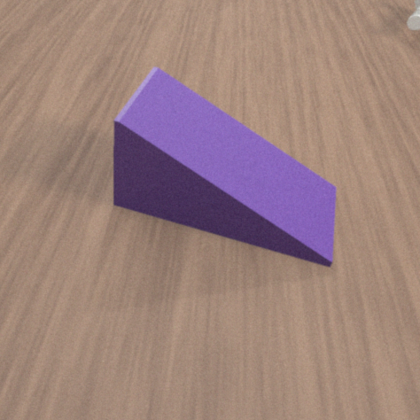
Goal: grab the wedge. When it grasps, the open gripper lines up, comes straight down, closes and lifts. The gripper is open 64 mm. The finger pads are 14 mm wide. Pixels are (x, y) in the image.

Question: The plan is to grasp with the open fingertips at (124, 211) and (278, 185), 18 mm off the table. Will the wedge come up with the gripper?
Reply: No.
